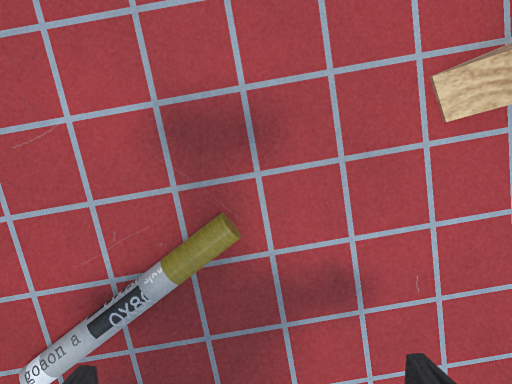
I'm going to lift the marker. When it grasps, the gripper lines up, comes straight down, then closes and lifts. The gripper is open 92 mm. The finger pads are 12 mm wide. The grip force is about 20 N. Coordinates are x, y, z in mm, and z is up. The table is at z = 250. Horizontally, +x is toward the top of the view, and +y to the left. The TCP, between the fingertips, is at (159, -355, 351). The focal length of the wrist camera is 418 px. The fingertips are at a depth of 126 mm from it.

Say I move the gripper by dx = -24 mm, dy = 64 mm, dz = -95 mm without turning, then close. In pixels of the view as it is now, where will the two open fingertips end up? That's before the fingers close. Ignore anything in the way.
(42, 303) and (216, 297)

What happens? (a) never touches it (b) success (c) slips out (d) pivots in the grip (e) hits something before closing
b
